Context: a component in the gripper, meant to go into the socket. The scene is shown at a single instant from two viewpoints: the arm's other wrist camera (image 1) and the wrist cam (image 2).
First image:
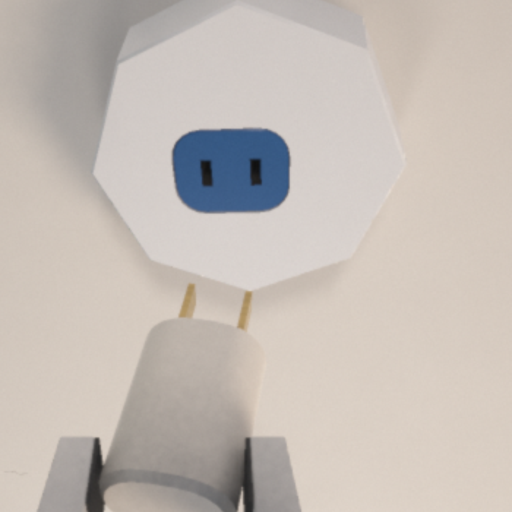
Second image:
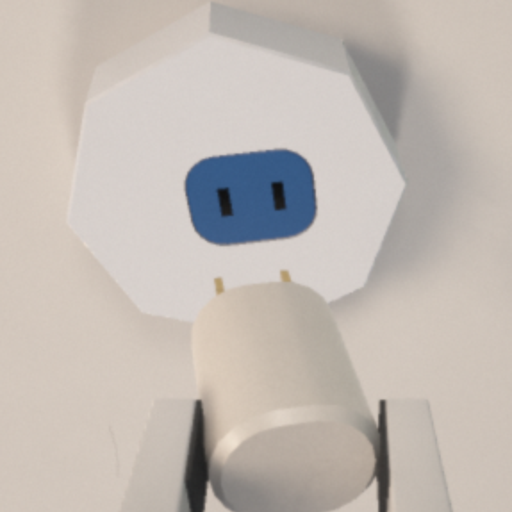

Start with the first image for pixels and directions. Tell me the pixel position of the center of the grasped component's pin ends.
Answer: (220, 296)
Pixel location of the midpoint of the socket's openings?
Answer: (231, 172)
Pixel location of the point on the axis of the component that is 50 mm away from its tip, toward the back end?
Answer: (169, 491)
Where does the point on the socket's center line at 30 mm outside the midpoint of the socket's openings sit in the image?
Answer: (222, 242)
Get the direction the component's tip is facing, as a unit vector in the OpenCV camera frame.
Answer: [0.20, -0.78, 0.60]
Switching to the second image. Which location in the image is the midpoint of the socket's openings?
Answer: (251, 199)
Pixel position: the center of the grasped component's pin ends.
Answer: (251, 287)
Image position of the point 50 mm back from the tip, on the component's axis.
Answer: (294, 454)
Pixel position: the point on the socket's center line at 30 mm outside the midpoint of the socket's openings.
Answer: (254, 271)
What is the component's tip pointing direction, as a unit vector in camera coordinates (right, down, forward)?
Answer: [-0.20, -0.53, 0.82]
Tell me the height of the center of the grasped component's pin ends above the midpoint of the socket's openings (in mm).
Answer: 42.9 mm
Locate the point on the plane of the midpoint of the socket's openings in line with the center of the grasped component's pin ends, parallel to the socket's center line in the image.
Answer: (248, 179)
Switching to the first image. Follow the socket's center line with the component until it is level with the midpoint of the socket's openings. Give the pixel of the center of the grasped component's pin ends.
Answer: (232, 190)
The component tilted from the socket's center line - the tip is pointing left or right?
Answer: right
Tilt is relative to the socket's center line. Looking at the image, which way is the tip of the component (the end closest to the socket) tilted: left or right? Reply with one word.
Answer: right
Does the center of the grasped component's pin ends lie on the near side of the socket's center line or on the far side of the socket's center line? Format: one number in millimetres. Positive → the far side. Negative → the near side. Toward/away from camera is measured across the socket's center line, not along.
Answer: 5.1
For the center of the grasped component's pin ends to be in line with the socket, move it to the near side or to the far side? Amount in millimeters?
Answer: near side, 5.1 mm
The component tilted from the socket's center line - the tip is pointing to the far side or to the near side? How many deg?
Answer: near side, 5.9°
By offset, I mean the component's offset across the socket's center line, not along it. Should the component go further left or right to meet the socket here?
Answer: left
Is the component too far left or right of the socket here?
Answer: right
